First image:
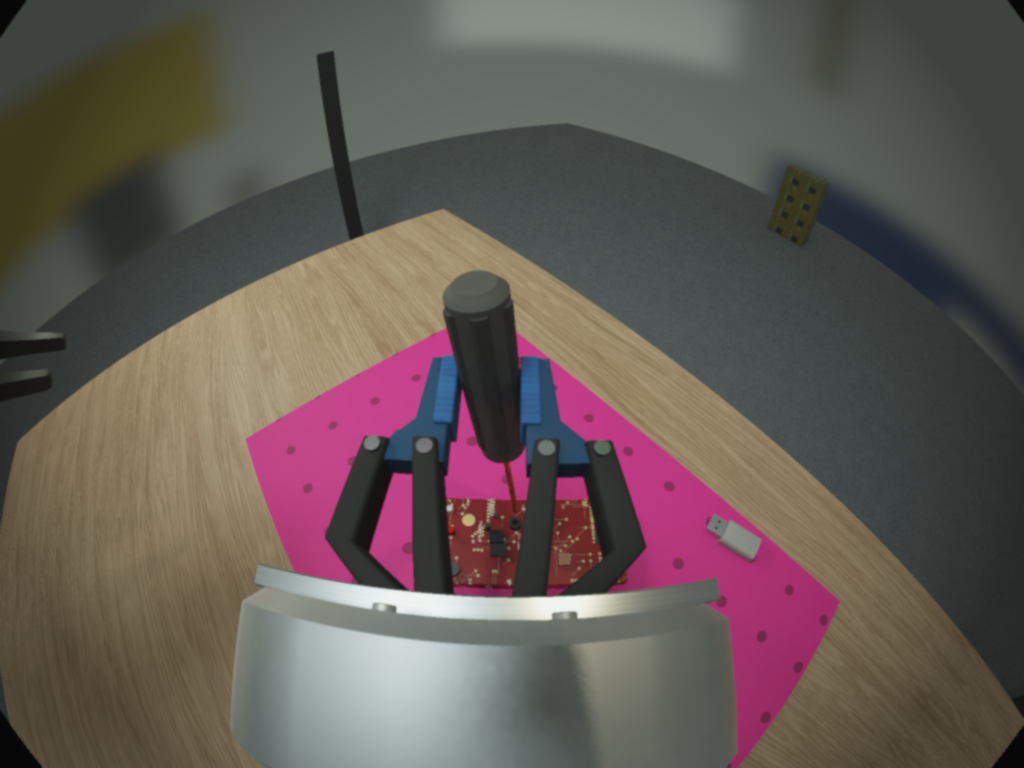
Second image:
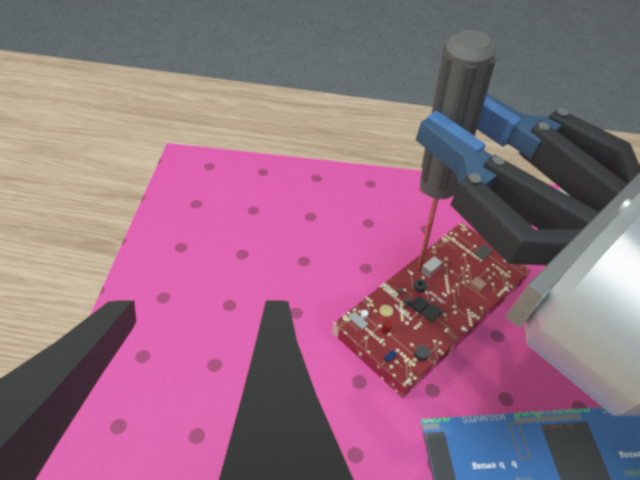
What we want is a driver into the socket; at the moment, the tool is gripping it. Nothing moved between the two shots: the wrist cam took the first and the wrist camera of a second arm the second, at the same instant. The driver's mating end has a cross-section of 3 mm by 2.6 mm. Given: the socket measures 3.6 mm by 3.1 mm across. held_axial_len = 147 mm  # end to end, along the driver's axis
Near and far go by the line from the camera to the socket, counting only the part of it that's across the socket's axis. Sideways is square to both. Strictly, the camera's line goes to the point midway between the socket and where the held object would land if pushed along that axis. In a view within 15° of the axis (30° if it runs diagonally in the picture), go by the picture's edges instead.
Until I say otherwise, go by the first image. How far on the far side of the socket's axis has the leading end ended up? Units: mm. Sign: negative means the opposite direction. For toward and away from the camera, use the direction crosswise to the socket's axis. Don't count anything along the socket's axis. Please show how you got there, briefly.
The first image: leading end at (515, 511), socket at (515, 522)
The second image: leading end at (419, 270), socket at (420, 283)
Let g be the gap along the axis, d the offset away from the first image's camera, and s the offset to the right in the first image
s ≈ 0.1 mm
In the first image it looks 6.4 mm out along the axis: 0.36 g + 0.93 d = 6.4
In the second image it looks 6.7 mm out along the axis: 0.63 g + 0.35 d + 0.69 s = 6.7
Solving: g = 8.5 mm, d = 3.6 mm
Answer: +3.6
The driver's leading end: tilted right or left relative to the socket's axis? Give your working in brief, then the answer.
Leading end at (515, 511)
50 mm back along its center line: (507, 468)
If it were straight, that would be at (517, 468)
The difference has a component of 9.5 px left
At about 2.24 px/mm, that's 9.5 / 2.24 = 4.2 mm
Its tail end leans asin(4.2 / 50) = 5° that way, so its leading end points right
Answer: right
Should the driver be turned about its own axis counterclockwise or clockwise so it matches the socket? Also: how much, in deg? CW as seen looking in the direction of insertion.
Unclear from this view: somewhere between 15 degrees clockwise and 31 degrees counterclockwise. A closer look or another angle would help.
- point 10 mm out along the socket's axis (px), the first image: (515, 515)
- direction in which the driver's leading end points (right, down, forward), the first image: [0.07, 0.68, 0.73]
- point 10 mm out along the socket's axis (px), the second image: (424, 272)
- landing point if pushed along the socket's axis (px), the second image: (416, 279)
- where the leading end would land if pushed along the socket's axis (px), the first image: (515, 516)
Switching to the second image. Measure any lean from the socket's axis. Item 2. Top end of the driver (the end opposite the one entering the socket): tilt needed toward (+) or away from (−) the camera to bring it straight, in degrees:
-4°
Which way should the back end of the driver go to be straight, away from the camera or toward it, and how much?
Away from the camera, 4 degrees.
